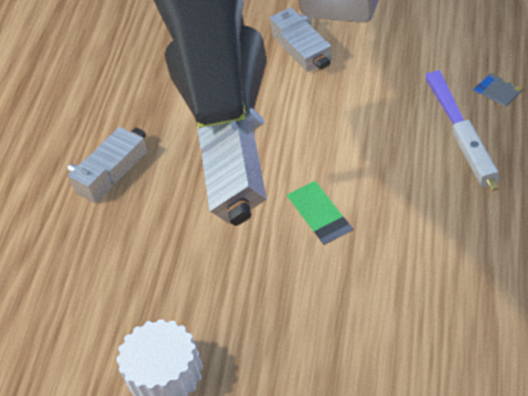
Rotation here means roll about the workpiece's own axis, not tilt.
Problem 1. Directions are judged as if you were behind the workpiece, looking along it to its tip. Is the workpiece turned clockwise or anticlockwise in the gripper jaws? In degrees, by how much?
clockwise, 31°
